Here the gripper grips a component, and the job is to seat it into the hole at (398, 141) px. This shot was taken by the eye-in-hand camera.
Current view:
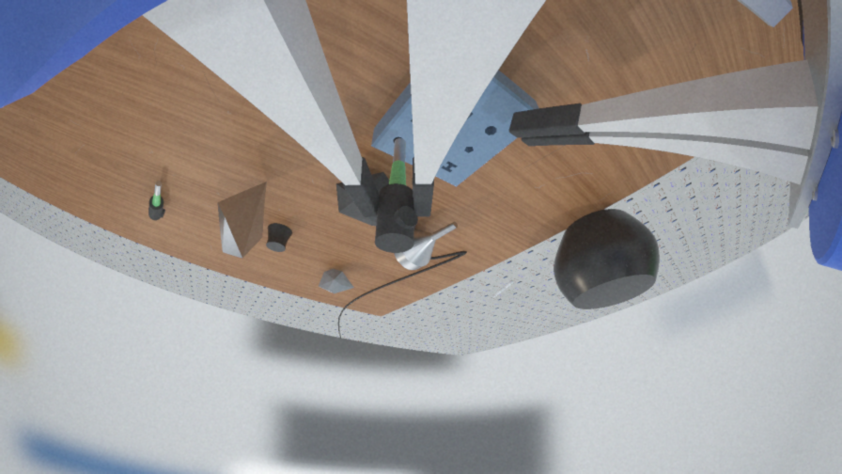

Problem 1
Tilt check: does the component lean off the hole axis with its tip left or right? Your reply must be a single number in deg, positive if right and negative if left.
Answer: 0

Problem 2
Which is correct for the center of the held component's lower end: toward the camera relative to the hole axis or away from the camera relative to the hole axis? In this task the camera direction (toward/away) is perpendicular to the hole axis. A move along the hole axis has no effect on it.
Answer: toward

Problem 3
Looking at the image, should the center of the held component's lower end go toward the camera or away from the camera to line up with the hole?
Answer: away

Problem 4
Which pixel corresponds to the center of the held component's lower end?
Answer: [400, 142]

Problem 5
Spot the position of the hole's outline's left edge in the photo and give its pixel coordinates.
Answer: [393, 140]

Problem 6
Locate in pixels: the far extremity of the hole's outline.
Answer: [398, 145]

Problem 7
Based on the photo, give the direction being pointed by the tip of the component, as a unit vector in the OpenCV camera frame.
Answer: [0.00, -0.86, 0.52]

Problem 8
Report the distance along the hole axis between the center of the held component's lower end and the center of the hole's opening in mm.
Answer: 9.6 mm

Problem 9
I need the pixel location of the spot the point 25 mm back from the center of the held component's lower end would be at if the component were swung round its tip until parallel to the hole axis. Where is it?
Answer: [397, 177]

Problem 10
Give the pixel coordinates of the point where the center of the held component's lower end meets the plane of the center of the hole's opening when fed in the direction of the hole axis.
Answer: [401, 130]
